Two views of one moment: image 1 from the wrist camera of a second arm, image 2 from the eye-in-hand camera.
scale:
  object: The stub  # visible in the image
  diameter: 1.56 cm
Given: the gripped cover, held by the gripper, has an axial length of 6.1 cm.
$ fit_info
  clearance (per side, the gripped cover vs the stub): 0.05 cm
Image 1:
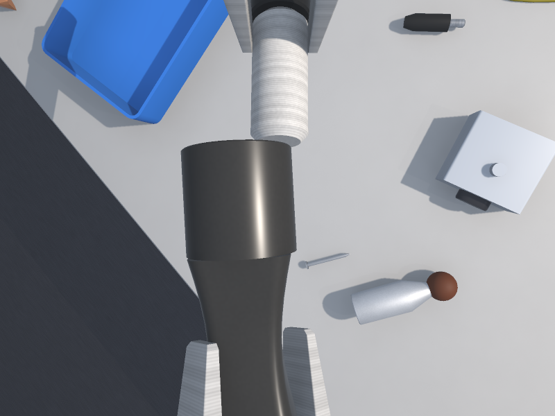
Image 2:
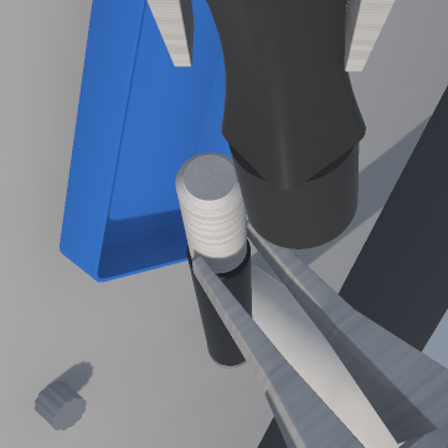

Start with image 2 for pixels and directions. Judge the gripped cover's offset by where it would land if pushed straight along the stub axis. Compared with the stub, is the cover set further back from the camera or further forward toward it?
Further forward

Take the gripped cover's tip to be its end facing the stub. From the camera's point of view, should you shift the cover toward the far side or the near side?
The far side

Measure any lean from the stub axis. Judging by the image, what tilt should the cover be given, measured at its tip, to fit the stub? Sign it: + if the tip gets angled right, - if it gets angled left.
-7°

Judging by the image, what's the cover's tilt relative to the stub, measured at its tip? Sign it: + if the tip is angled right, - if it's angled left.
7°

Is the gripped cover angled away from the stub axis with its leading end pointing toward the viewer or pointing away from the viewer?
Toward

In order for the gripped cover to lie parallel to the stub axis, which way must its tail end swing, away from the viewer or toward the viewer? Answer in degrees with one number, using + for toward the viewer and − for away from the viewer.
4
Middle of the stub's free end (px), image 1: [279, 142]
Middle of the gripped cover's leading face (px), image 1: [236, 149]
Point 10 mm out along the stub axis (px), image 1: [278, 178]
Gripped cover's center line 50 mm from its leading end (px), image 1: [249, 384]
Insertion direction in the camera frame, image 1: [0.01, -0.99, 0.14]
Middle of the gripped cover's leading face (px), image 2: [301, 200]
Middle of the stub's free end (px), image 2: [209, 177]
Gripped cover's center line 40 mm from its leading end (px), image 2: [282, 46]
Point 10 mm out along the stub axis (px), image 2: [206, 150]
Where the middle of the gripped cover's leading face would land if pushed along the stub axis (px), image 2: [299, 219]
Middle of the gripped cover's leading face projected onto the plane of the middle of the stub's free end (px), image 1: [237, 113]

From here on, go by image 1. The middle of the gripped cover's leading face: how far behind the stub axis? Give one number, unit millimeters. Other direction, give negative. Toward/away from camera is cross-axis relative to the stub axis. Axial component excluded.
-19.7
